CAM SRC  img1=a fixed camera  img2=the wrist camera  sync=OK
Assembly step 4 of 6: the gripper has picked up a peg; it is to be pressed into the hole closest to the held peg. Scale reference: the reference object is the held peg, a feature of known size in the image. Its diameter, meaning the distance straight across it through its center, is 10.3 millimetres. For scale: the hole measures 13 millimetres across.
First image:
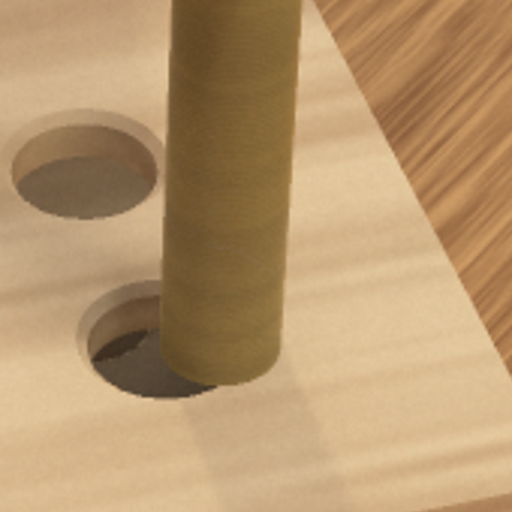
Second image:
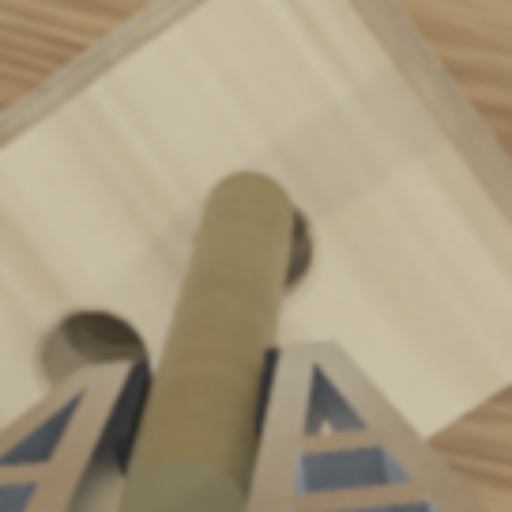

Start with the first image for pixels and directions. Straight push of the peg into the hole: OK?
Not yet. Shift the peg 4.8 mm left. Then push it straight in.
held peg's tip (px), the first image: (219, 344)
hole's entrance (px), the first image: (163, 338)
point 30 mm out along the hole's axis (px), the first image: (173, 63)
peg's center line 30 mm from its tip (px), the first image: (233, 69)
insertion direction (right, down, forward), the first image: [0.04, 0.69, 0.72]
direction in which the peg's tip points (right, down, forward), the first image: [0.04, 0.69, 0.72]
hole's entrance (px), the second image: (256, 254)
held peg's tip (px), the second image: (248, 215)
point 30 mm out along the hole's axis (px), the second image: (236, 357)
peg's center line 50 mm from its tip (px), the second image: (209, 395)
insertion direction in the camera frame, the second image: [-0.05, -0.28, 0.96]
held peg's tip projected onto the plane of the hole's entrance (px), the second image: (248, 214)
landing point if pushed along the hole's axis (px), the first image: (219, 345)
